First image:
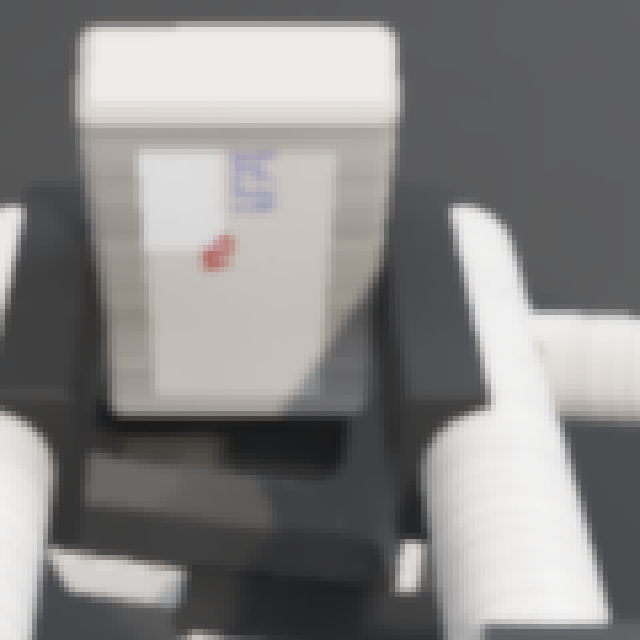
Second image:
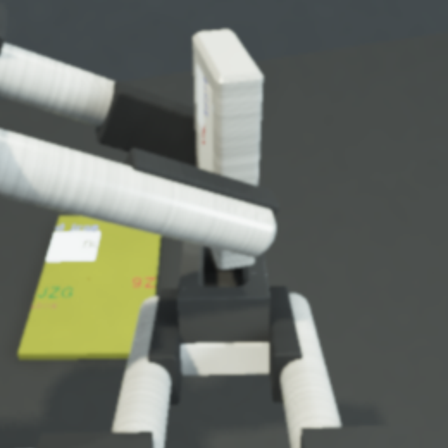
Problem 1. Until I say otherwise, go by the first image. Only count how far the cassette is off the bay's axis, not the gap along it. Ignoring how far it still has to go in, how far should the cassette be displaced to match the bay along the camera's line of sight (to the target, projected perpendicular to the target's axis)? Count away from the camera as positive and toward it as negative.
+1.2 mm
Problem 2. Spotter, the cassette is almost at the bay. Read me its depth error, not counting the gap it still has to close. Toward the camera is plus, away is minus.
+1.2 mm
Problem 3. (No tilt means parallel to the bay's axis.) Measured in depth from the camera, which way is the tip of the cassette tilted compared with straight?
Away from the camera
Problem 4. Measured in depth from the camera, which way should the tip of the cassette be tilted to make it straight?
Toward the camera
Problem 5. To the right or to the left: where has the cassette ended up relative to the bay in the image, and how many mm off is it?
To the right, 3.3 mm
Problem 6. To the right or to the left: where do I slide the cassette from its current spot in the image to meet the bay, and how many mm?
To the left, 3.3 mm
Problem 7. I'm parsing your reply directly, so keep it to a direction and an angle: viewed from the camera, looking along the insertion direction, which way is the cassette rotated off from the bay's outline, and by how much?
counterclockwise 12.8°
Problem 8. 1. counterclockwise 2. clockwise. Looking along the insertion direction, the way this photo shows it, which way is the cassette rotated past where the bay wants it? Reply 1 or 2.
1
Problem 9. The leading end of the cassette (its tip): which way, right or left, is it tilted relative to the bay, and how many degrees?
Left, 9.2°
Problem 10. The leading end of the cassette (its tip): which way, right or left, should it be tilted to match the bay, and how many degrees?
Right, 9.2°
